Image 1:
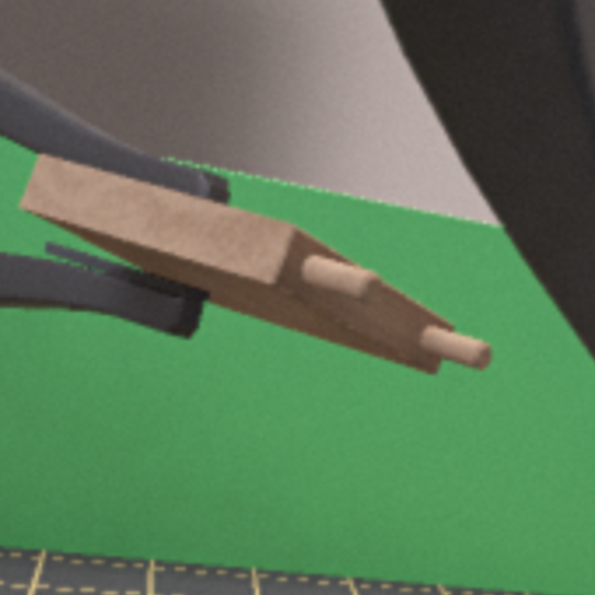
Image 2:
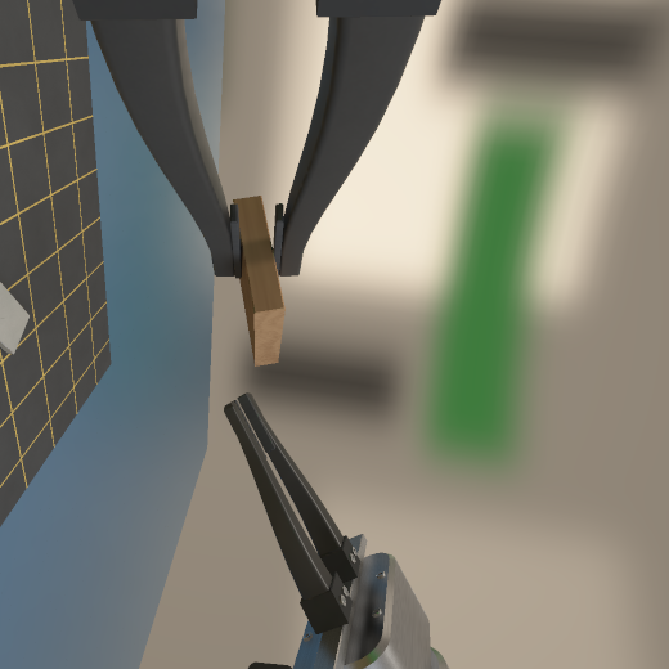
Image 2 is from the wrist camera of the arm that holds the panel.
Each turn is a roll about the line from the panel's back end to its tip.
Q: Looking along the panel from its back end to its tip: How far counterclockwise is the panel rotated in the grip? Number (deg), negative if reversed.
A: +10
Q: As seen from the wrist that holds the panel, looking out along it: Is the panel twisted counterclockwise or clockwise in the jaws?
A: Counterclockwise
